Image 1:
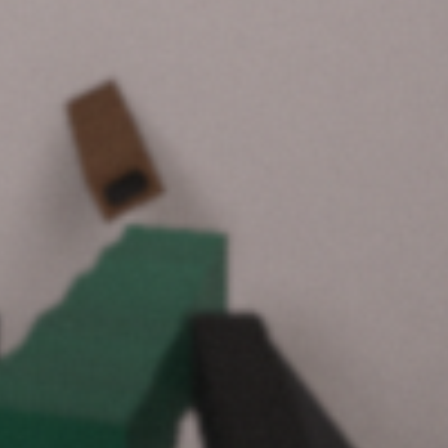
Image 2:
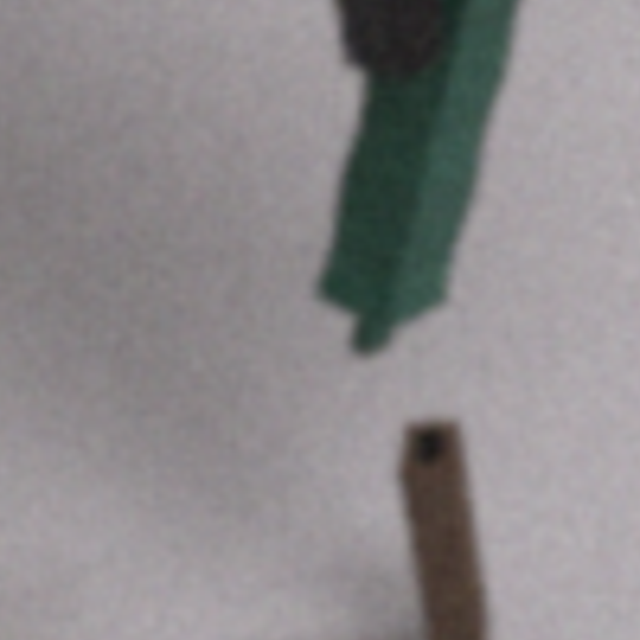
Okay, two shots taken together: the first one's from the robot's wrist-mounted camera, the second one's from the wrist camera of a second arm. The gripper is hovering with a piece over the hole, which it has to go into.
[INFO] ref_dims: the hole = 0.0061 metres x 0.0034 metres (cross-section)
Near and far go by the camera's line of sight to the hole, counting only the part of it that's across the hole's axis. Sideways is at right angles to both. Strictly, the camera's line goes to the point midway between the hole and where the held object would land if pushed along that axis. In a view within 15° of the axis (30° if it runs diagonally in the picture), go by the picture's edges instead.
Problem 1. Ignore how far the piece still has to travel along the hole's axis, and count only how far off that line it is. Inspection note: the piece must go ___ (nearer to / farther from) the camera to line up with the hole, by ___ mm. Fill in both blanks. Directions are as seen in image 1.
Nearer to, 3 mm
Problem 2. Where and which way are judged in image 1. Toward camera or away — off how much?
3 mm away from the camera.
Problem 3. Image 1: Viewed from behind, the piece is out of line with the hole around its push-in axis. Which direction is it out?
Clockwise
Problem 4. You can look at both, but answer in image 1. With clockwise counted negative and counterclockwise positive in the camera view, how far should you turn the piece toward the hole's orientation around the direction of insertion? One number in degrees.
+28°
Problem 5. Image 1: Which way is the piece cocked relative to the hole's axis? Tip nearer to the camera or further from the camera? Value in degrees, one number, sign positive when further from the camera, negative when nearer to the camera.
18
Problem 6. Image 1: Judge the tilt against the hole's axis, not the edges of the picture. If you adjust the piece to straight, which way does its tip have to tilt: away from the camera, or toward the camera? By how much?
Toward the camera, 18 degrees
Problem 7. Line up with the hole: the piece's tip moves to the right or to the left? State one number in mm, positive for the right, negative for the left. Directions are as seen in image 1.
-3
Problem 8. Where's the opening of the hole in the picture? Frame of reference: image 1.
x=125, y=187
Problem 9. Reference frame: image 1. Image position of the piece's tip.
x=183, y=260
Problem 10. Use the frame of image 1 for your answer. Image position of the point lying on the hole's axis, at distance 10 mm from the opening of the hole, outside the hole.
x=137, y=221
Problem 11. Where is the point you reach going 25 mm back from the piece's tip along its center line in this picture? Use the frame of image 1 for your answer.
x=144, y=321
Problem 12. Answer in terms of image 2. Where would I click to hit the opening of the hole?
x=428, y=446
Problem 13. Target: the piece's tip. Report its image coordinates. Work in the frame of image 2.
x=369, y=346
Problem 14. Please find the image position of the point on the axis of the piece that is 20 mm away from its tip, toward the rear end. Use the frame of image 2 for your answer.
x=414, y=163
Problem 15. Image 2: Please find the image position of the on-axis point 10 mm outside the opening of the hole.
x=416, y=372
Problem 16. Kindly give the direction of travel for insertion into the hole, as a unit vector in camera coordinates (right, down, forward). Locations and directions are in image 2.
[0.08, 0.71, 0.70]
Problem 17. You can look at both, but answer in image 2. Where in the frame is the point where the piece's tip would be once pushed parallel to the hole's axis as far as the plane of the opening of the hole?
x=391, y=465
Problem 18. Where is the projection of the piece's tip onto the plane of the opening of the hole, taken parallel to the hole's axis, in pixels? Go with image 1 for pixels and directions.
x=159, y=202
